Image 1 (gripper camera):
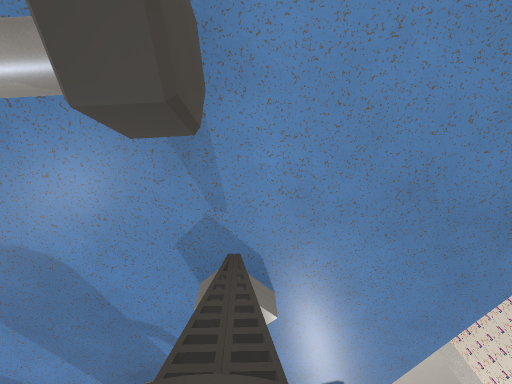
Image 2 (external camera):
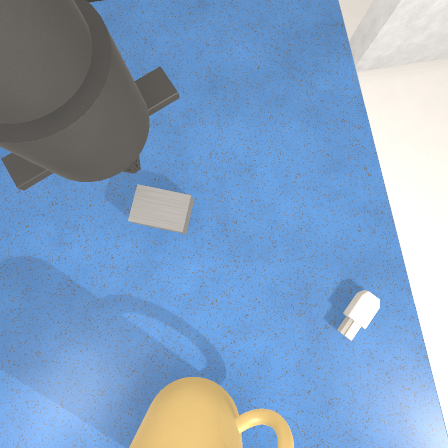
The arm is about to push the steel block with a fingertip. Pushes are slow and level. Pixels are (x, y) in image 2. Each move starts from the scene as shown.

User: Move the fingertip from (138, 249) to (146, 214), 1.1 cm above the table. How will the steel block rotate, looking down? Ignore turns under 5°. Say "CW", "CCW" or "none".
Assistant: CW

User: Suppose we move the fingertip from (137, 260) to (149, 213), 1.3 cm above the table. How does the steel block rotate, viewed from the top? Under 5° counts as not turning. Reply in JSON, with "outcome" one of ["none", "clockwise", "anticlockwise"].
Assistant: {"outcome": "clockwise"}

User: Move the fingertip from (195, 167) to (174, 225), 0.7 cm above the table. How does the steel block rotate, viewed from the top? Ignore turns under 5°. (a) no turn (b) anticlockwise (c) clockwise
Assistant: c

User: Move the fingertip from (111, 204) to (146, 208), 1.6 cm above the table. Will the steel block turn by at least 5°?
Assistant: No

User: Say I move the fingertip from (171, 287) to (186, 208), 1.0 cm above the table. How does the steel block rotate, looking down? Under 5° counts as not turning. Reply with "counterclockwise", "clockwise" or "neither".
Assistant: counterclockwise

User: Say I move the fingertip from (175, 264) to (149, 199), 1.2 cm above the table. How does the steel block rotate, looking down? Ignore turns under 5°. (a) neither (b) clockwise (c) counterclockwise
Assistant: b

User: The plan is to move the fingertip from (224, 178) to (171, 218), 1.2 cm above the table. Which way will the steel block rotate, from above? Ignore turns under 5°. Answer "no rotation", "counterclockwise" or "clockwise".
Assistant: clockwise

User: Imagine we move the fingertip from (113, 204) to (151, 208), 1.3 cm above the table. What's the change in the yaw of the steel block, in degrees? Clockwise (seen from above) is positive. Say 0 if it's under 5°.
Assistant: 0
